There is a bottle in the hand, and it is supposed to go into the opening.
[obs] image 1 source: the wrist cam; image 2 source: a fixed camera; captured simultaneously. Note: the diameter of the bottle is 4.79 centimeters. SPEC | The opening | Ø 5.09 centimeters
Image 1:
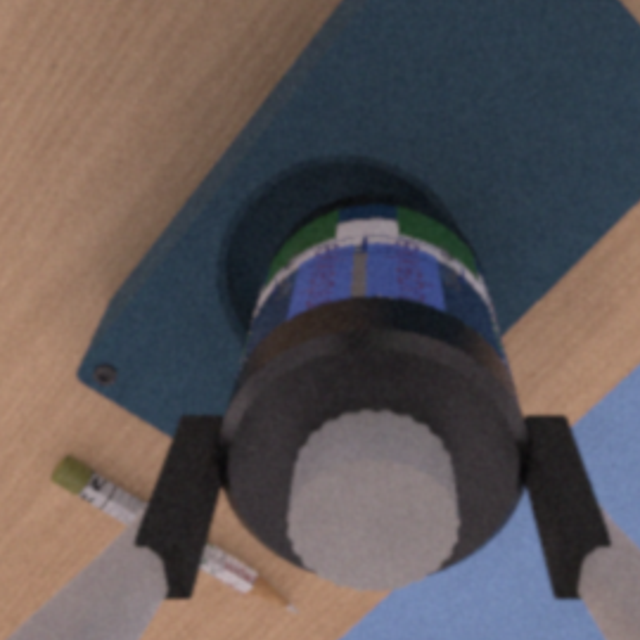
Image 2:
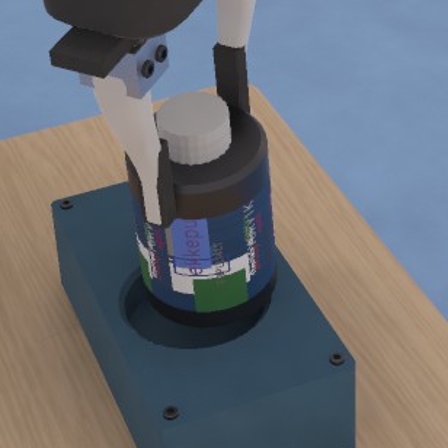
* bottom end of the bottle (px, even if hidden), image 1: (375, 297)
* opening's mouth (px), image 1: (343, 281)
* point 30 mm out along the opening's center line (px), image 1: (352, 342)
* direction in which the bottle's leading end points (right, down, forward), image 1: [0.00, -0.52, 0.85]
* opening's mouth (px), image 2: (195, 295)
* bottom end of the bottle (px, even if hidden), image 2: (211, 281)
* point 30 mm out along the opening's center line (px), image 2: (190, 229)
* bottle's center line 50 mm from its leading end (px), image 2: (199, 176)
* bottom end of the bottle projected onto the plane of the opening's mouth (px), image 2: (211, 286)
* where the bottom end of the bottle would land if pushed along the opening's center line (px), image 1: (374, 293)
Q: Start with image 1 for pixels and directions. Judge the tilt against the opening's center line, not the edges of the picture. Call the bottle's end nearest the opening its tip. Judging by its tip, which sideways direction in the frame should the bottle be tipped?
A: Left
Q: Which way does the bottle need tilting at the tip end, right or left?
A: Left
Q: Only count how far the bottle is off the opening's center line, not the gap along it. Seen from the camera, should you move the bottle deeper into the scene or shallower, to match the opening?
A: Shallower
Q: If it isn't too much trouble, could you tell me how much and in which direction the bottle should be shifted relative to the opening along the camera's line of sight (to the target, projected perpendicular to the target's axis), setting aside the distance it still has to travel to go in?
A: 4 mm toward the camera
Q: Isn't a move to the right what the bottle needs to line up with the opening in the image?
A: No
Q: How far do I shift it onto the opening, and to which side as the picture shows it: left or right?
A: 6 mm to the left
